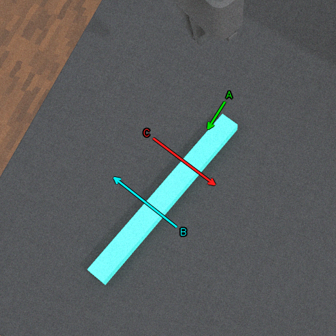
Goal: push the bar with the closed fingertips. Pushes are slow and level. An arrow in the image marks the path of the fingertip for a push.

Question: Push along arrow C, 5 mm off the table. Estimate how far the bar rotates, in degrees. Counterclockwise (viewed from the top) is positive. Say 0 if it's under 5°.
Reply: -25
